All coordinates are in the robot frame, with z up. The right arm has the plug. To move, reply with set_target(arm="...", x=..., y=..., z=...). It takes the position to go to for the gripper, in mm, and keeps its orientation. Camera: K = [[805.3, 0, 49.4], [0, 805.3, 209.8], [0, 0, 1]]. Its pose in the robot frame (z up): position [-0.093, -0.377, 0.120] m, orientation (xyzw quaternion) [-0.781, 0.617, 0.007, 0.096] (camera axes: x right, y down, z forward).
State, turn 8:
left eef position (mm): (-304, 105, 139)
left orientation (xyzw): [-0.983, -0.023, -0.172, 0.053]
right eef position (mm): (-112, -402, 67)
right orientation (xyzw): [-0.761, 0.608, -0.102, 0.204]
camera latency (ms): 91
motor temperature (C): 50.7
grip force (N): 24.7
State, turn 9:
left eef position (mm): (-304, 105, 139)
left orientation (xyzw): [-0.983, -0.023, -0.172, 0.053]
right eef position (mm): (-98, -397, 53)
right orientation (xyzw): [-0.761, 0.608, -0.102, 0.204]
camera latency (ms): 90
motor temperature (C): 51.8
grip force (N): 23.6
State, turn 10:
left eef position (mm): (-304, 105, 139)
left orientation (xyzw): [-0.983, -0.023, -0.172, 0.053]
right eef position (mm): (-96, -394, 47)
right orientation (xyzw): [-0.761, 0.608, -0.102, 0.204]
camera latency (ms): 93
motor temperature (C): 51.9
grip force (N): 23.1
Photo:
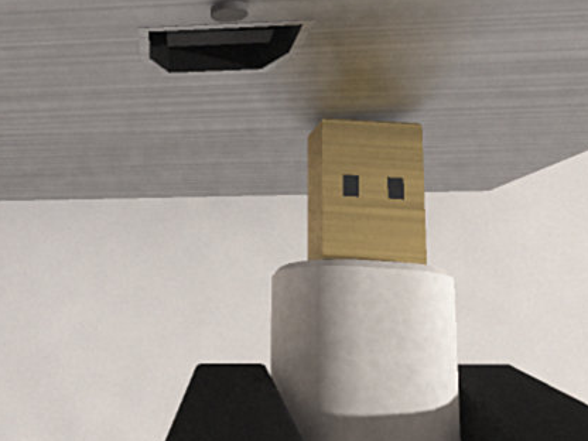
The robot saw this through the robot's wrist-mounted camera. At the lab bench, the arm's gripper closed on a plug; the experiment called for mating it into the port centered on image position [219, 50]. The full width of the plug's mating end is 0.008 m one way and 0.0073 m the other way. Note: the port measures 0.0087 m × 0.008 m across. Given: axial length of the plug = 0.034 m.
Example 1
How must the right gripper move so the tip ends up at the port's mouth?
set_target(arm="right", x=-98, y=-381, z=68)
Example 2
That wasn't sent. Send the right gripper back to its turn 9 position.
set_target(arm="right", x=-98, y=-397, z=53)
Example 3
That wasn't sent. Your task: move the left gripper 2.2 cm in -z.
set_target(arm="left", x=-304, y=105, z=117)
